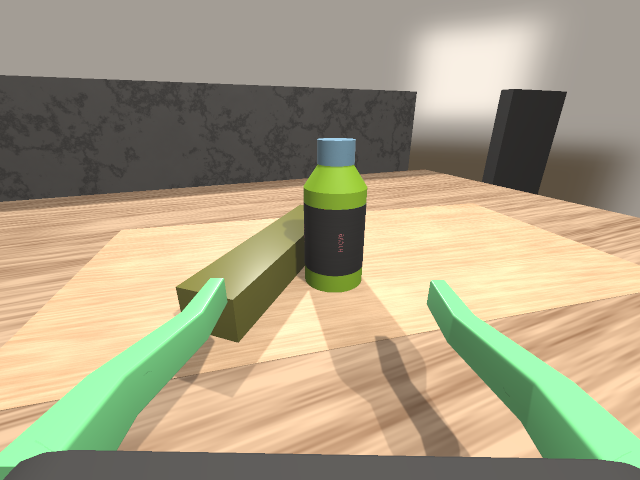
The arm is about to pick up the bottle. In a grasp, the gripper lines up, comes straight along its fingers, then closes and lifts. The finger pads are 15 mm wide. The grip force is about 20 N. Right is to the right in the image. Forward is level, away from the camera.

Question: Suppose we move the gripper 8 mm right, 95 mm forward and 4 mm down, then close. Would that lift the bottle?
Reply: Yes

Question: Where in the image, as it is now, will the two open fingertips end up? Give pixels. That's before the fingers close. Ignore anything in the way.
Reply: [270, 231] and [397, 232]

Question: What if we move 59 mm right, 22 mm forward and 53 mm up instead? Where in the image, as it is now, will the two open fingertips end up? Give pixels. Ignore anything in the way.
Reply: [344, 176] and [548, 177]

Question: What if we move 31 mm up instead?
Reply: [218, 233] and [438, 235]

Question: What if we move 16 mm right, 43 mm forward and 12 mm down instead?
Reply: [272, 271] and [428, 273]

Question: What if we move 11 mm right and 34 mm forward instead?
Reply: [260, 260] and [428, 262]

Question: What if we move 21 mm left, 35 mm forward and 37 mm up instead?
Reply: [199, 200] and [379, 201]

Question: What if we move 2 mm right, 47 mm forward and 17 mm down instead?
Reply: [252, 275] and [404, 276]

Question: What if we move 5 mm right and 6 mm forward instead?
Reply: [239, 284] and [434, 286]

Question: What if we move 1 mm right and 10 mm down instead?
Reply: [229, 307] and [427, 309]
